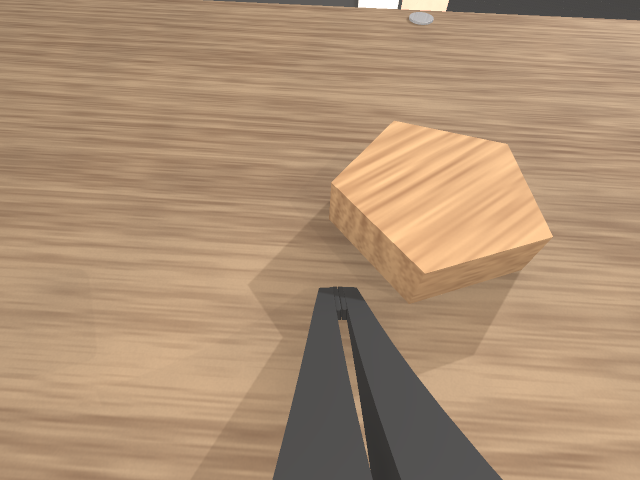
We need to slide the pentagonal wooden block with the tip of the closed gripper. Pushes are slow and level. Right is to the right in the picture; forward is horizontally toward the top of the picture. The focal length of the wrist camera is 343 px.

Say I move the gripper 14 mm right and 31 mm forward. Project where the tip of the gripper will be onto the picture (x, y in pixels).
[367, 226]

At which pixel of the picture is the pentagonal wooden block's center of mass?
[432, 203]

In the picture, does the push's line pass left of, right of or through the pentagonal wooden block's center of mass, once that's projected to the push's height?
Left of it

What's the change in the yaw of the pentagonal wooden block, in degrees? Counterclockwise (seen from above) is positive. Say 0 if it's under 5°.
-11

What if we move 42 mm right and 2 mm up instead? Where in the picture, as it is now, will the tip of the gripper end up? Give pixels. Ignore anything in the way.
[448, 290]

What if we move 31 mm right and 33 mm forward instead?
[406, 224]
